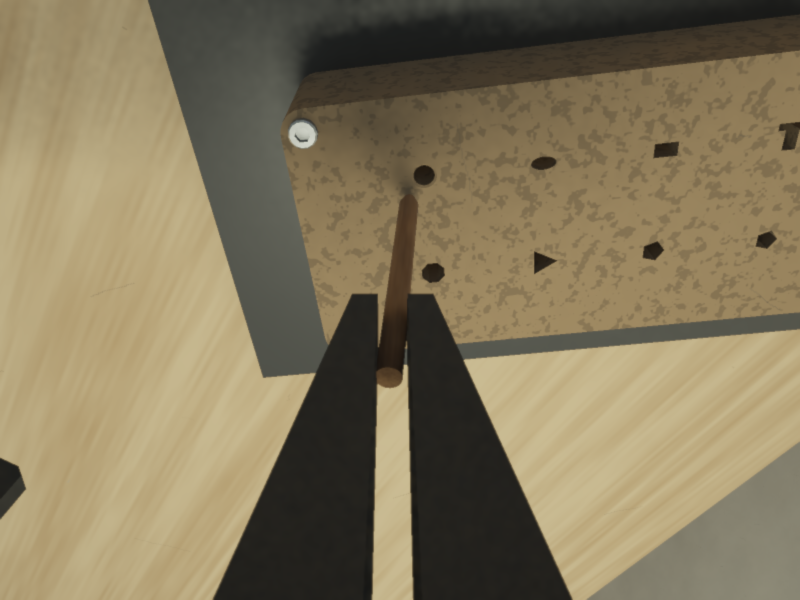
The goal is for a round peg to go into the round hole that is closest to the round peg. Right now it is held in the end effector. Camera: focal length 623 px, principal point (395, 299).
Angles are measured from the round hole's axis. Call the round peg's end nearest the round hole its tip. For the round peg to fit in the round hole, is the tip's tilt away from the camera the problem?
No
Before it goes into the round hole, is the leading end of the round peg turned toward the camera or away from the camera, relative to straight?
toward
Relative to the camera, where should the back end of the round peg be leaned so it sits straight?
Toward the camera
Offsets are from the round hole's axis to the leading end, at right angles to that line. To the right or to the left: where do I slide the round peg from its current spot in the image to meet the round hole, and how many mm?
To the right, 4.0 mm
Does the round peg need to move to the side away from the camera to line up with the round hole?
No
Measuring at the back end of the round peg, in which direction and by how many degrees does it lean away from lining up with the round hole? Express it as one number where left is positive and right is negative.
+5°
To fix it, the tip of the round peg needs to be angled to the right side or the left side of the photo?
It needs to be angled to the left side.
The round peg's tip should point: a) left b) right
a
